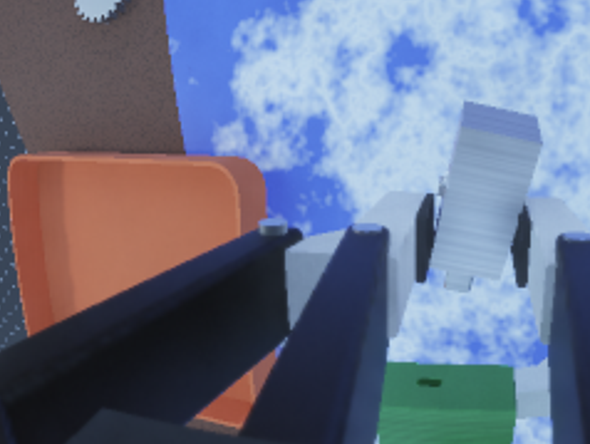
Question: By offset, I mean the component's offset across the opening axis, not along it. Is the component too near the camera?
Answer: No
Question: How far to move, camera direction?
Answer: 3.2 mm toward the camera.
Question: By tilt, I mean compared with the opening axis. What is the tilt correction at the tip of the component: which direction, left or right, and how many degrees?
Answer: Right, 11°
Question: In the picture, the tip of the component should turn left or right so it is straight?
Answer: right
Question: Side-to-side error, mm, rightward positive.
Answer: 6.6 mm
